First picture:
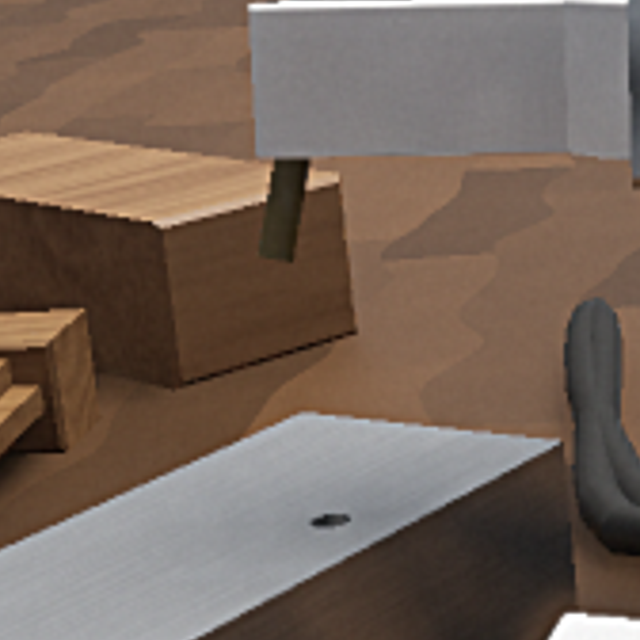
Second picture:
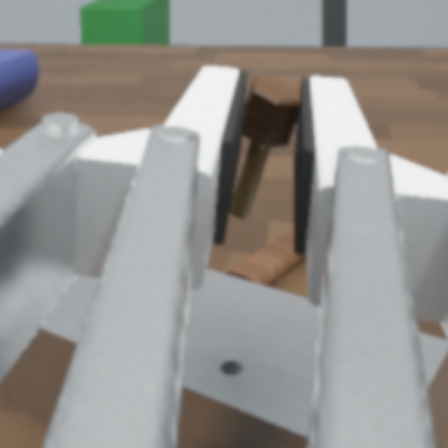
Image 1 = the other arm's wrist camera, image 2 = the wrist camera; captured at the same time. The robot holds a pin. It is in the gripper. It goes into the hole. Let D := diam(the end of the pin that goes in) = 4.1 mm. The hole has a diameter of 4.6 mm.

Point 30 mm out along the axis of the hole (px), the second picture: [229, 218]
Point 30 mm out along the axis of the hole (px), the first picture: [300, 261]
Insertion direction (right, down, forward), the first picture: [0.09, 0.96, 0.27]
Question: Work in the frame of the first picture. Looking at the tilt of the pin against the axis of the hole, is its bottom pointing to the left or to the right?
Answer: Left
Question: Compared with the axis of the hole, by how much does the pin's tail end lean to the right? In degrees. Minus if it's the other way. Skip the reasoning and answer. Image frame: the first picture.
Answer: +16
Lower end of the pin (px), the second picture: [239, 212]
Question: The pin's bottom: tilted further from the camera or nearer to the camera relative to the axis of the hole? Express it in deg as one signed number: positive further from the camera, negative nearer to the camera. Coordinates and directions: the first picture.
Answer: -13
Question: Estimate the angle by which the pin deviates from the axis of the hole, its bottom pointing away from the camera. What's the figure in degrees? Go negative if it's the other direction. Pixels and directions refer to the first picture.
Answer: -13
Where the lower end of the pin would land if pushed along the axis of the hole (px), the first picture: [306, 517]
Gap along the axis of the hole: 3.00 cm
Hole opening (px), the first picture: [330, 520]
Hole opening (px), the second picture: [231, 368]
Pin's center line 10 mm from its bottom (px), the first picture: [290, 170]
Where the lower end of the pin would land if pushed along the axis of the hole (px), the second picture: [240, 358]
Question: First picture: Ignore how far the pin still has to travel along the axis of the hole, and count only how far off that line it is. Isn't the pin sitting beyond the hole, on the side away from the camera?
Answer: Yes
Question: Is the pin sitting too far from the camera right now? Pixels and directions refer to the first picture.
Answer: Yes
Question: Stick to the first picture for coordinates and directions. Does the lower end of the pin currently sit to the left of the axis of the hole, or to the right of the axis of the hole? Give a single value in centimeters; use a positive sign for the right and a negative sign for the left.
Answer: -0.27
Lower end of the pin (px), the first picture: [275, 259]
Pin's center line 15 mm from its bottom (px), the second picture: [259, 147]
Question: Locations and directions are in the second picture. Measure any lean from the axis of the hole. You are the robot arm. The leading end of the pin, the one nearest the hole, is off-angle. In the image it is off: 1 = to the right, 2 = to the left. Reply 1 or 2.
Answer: 2
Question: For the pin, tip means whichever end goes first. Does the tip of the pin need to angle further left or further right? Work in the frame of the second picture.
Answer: Further right
